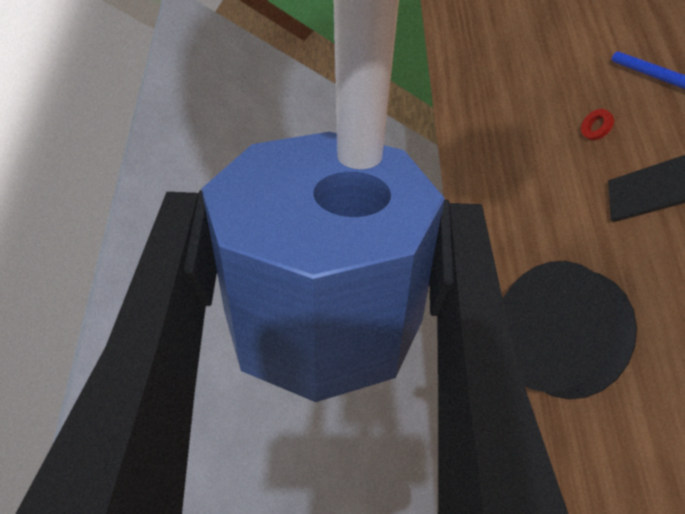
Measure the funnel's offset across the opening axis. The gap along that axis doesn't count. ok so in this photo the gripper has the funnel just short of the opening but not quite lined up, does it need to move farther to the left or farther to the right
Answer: farther to the left
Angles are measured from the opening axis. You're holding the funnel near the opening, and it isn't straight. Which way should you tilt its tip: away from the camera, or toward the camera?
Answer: toward
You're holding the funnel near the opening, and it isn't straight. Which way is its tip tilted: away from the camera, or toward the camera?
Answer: away
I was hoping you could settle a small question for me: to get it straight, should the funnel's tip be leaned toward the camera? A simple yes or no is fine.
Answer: Yes
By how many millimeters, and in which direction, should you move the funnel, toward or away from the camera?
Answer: 13.7 mm toward the camera
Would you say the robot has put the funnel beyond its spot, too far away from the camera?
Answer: Yes
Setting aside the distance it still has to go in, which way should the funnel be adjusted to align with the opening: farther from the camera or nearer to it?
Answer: Nearer
